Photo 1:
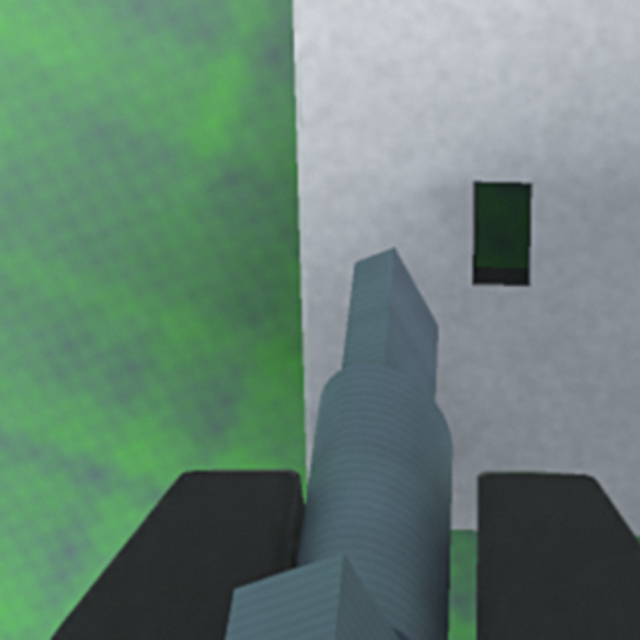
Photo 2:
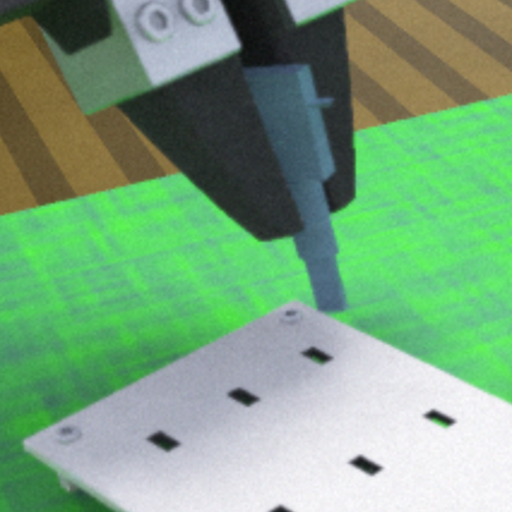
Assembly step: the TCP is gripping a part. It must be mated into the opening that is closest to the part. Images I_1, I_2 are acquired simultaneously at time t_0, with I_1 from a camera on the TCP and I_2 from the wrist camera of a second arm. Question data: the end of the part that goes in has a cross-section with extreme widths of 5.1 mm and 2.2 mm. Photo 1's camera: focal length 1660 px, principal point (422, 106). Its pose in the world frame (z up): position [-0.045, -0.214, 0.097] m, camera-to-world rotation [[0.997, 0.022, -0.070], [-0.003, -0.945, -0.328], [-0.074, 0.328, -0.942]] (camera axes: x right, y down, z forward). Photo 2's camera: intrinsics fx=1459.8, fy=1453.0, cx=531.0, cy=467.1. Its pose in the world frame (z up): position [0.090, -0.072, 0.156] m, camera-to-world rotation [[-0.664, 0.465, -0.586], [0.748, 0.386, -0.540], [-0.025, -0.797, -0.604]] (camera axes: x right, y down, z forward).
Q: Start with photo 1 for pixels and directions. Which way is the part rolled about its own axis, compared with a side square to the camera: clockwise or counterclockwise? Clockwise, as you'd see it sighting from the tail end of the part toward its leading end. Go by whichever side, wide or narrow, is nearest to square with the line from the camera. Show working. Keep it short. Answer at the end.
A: Across its leading end, its midline runs from (377, 299) to (416, 284)
Square to the camera, that would run from (375, 290) to (419, 293)
So it's rolled about 29° counterclockwise
Final answer: Counterclockwise
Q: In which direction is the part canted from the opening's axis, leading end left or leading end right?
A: Left
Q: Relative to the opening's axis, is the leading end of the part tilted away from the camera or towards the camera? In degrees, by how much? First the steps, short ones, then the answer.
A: If it were straight, the part would be seen about 26° from end-on
It's seen about 34° from end-on
Its tail end leans 34 - 26 = 8° away from the camera, so its leading end points towards the camera
Final answer: 8° towards
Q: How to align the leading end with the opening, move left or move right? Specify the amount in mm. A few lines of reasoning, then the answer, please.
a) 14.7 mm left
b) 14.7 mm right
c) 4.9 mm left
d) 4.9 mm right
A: Leading end at (397, 291), opening at (501, 234)
Gap along the axis ≈ 7.4 mm
Pushed straight in, it lands at (409, 232)
Its miss has a component of 91.9 px left
Scale that way ≈ 18.64 px/mm
Offset = 91.9 / 18.64 = 4.9 mm
Final answer: d
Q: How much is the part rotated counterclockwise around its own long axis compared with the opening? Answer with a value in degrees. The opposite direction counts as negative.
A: +25
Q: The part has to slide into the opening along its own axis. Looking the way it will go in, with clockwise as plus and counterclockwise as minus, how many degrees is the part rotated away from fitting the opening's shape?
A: -25°
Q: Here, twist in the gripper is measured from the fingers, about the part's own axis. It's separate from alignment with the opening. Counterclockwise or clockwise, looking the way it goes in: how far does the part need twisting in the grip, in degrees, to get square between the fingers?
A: clockwise, 24 degrees
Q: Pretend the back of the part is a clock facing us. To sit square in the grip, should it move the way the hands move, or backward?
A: It should move the way the hands move, 24°.
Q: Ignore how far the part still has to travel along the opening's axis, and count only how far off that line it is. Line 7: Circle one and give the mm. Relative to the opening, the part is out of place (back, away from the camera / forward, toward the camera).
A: Back, away from the camera, 0.6 mm
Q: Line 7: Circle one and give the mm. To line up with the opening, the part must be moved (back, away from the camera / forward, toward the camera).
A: Forward, toward the camera, 0.6 mm
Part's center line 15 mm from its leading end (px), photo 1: (381, 495)
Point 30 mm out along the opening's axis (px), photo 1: (478, 562)
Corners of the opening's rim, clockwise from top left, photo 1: (475, 183), (529, 184), (527, 284), (474, 283)
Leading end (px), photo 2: (333, 309)
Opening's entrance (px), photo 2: (317, 355)
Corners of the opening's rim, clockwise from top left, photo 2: (300, 353), (312, 346), (334, 358), (322, 364)
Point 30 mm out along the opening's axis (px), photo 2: (296, 204)
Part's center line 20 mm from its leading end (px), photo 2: (305, 205)
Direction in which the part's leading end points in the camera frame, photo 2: [0.16, 0.83, 0.54]
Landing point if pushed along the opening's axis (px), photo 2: (337, 344)
